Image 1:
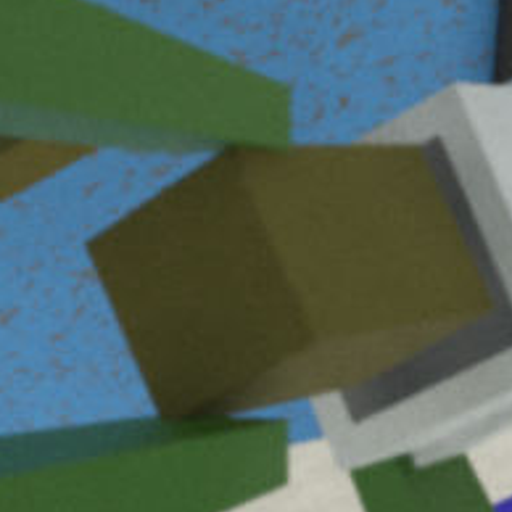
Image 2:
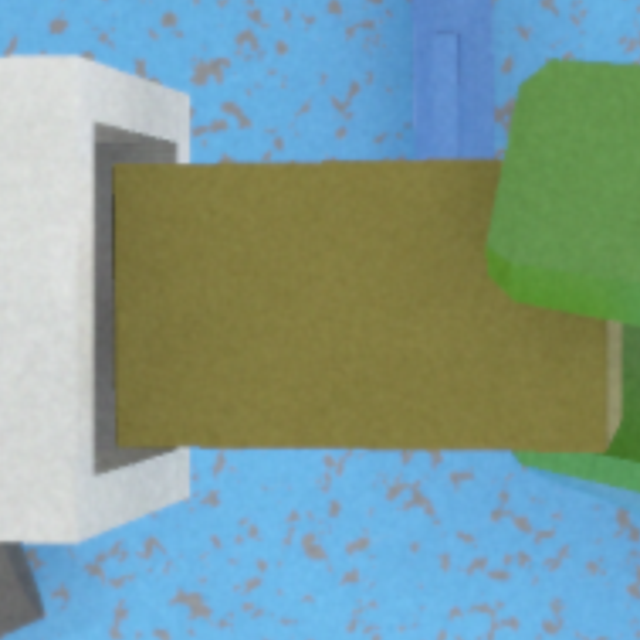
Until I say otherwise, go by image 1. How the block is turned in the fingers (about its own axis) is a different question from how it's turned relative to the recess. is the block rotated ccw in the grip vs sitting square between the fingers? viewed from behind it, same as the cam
yes

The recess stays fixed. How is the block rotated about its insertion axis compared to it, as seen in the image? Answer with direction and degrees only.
counterclockwise 2 degrees

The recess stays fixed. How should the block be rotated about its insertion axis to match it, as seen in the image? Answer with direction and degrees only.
clockwise 2 degrees

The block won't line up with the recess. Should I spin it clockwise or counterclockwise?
Spin it 2° clockwise.

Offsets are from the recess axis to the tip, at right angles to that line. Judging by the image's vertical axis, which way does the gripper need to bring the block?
Down

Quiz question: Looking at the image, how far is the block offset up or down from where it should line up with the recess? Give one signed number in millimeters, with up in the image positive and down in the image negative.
+1 mm

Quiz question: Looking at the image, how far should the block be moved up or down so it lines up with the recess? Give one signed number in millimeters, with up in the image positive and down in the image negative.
-1 mm
